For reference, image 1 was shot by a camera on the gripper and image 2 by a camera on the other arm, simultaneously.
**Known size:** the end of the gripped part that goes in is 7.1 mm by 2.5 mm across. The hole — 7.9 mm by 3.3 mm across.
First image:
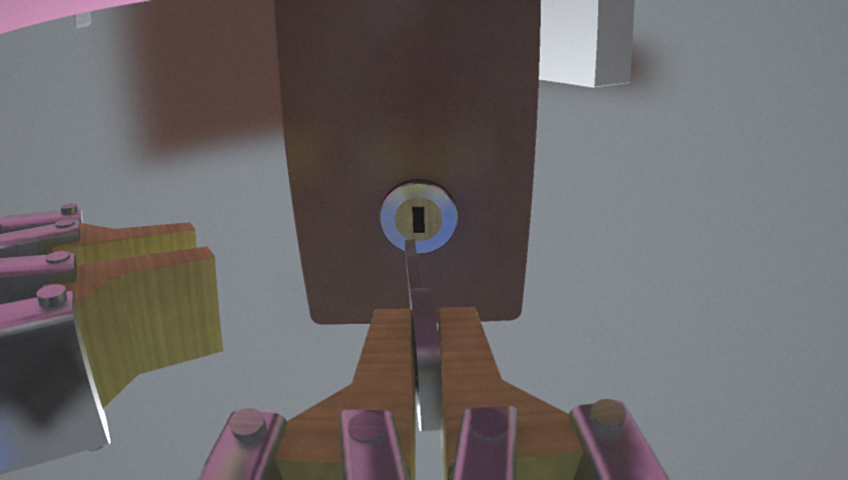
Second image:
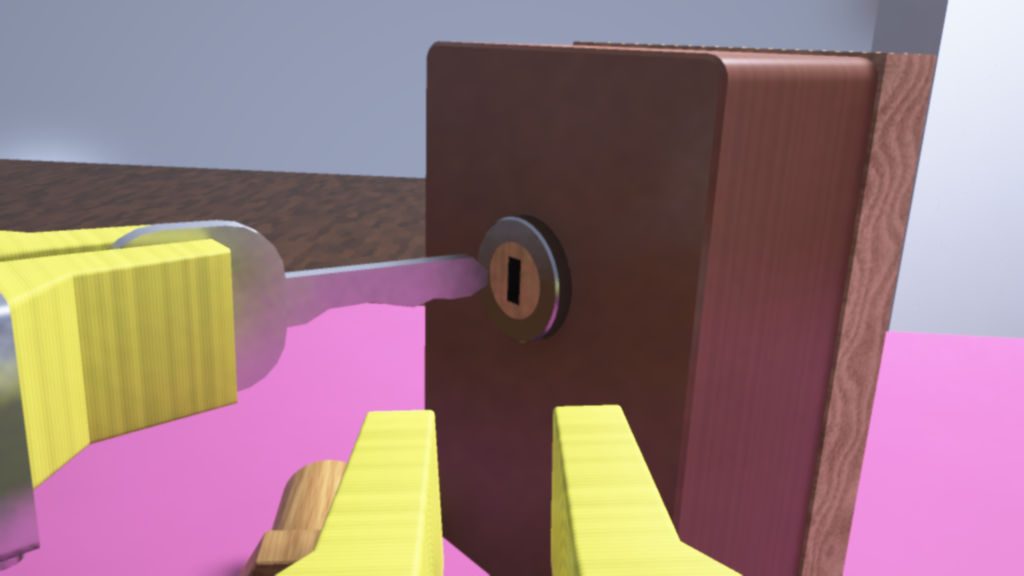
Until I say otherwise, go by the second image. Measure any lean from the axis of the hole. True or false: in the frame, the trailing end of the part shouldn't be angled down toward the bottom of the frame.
False
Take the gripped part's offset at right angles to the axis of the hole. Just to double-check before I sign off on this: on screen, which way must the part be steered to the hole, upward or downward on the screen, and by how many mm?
Downward, 1.7 mm
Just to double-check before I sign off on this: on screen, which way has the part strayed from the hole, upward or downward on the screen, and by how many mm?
Upward, 1.7 mm
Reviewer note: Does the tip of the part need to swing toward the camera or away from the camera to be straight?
The tip needs to swing 3° away from the camera.
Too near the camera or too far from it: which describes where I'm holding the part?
Too near the camera.
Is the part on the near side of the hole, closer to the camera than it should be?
Yes
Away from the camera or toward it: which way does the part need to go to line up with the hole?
away
